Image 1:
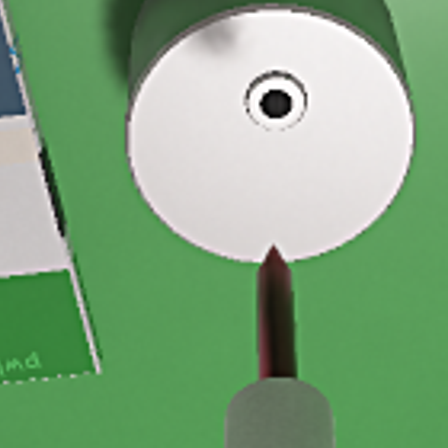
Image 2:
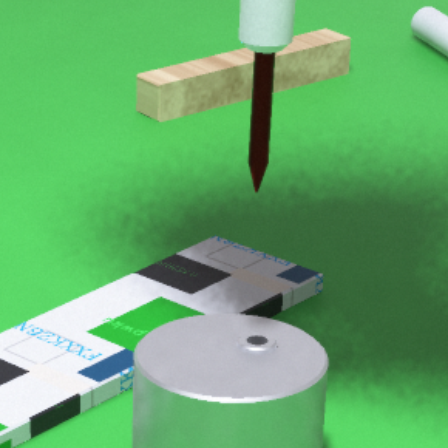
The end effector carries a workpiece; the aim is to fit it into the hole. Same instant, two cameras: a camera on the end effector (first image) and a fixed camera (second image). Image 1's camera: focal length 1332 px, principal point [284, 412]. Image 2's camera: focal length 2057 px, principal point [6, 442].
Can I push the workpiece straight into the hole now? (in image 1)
No. Swing the workpiece's back end 2 deg away from the camera, pivoting on its tip. Shift the workpiece 2.0 mm right. Then slide it straight in.
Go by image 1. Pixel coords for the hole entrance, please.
[276, 104]
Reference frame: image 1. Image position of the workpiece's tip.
[273, 247]
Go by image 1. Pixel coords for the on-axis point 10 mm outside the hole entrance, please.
[279, 138]
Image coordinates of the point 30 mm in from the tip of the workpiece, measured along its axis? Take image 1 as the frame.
[278, 394]
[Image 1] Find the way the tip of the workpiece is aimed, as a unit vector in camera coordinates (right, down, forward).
[-0.02, -0.63, 0.78]
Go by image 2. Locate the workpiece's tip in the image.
[256, 191]
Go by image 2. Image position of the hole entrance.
[257, 340]
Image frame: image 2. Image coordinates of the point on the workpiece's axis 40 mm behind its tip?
[267, 12]
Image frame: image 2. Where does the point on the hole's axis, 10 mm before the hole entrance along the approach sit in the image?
[259, 300]
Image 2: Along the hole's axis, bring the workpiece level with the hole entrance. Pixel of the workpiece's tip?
[249, 338]
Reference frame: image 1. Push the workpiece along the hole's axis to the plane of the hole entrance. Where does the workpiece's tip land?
[262, 107]
